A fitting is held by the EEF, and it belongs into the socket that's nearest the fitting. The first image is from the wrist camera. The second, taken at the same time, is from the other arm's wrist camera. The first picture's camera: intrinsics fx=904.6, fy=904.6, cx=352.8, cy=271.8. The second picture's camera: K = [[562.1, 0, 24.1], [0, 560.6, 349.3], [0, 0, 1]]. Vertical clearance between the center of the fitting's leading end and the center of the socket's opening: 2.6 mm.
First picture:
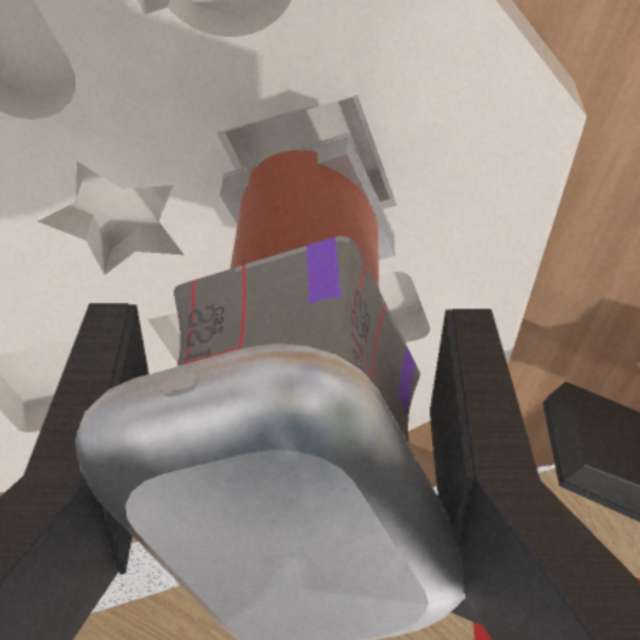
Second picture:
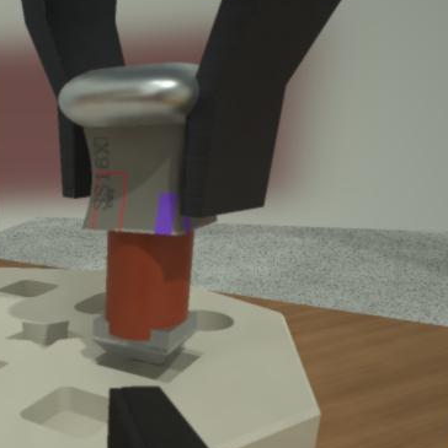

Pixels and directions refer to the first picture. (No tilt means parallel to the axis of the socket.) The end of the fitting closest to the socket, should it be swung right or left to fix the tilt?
It should be swung left.
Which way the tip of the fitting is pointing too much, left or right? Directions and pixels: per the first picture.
It points too much to the right.
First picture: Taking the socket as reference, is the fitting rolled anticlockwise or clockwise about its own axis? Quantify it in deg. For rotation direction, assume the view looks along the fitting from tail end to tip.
Anticlockwise, 4°
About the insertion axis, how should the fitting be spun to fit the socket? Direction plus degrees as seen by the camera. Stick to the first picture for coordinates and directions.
CW 4°
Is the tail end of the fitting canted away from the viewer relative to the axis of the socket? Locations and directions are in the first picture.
No
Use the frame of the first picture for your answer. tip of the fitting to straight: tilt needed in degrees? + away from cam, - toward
-2°
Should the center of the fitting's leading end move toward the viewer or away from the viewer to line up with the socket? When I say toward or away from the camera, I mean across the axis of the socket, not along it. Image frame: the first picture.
Toward
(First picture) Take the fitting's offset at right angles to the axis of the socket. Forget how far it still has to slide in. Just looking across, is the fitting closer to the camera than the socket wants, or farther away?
farther away
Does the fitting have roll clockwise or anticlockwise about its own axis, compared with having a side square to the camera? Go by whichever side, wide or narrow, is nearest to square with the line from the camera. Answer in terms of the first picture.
Anticlockwise
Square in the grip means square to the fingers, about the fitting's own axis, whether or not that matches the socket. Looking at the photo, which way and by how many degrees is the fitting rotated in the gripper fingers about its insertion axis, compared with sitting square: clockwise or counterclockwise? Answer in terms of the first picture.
counterclockwise, 24°
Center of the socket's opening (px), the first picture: [310, 170]
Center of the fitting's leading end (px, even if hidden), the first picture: [312, 188]
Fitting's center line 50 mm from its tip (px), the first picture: [296, 420]
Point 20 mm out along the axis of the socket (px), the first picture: [307, 249]
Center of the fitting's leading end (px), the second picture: [144, 350]
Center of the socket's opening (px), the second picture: [147, 357]
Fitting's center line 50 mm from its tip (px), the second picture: [154, 162]
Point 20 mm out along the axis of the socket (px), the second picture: [150, 289]
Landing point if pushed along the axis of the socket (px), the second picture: [144, 359]
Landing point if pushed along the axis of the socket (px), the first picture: [312, 178]
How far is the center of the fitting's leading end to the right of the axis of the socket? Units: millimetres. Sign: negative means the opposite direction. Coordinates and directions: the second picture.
-1.0
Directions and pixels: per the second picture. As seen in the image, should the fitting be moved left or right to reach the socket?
Right
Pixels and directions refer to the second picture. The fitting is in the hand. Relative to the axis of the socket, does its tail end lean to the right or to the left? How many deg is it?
Right, 1°
